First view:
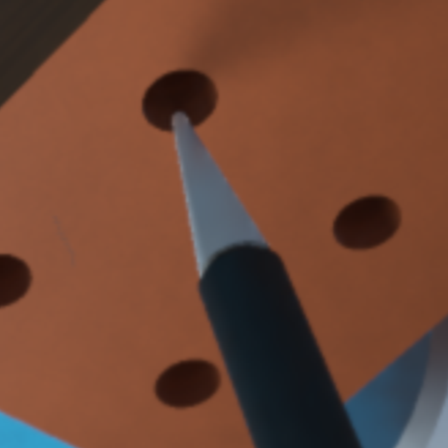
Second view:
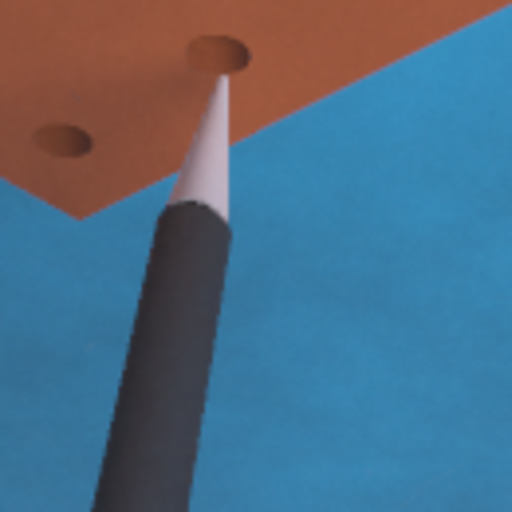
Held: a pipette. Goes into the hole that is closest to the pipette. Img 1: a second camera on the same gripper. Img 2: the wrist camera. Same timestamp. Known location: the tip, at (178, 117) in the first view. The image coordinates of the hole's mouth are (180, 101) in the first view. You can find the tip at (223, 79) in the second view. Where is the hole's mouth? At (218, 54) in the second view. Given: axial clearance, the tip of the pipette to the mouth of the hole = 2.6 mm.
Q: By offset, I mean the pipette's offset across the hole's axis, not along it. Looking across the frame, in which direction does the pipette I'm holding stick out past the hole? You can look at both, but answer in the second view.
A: To the right.
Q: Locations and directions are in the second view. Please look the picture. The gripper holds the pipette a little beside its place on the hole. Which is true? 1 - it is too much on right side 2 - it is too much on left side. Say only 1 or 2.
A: 1
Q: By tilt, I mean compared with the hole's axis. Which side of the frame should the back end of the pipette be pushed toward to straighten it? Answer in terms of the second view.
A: Right
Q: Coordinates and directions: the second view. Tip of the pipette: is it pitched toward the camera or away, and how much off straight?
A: Away, 8.6°
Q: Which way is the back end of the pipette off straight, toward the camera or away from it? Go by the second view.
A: Toward the camera, by 8.6°.
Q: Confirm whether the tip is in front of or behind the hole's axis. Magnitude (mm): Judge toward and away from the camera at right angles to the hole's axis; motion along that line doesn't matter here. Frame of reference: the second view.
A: 0.3 mm behind
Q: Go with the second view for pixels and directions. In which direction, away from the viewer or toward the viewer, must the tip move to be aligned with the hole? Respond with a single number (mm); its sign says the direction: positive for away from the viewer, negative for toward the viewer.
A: -0.3
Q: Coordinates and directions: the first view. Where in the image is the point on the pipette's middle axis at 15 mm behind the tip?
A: (232, 255)
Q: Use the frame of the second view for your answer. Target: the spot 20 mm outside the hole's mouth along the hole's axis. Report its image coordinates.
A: (200, 250)
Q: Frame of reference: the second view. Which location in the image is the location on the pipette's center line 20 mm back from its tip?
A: (188, 261)
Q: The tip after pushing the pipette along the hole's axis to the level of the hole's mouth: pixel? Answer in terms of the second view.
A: (224, 57)
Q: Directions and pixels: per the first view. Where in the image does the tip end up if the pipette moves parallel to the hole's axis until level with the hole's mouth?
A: (172, 99)
